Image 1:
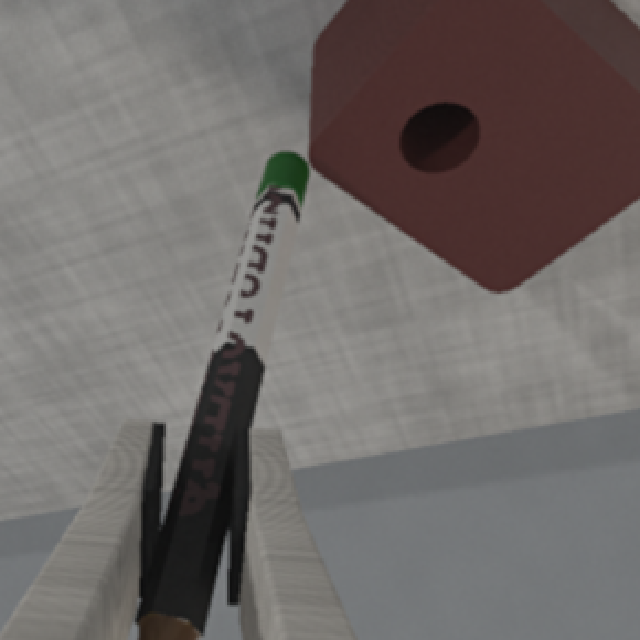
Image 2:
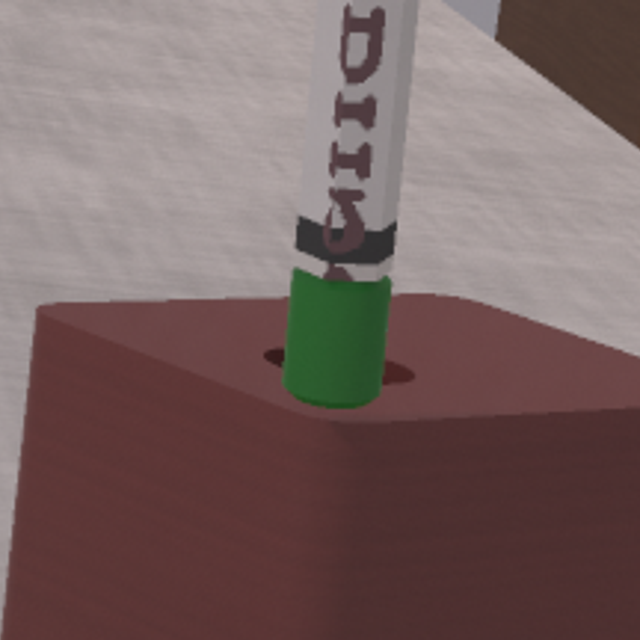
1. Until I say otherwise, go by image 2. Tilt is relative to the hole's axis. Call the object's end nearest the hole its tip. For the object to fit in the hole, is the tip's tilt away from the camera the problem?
Yes
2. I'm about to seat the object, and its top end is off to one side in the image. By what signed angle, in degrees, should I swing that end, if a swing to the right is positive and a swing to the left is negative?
2°
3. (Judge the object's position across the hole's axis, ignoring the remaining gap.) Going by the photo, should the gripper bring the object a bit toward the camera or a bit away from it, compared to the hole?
A bit away from the camera, 33 mm.
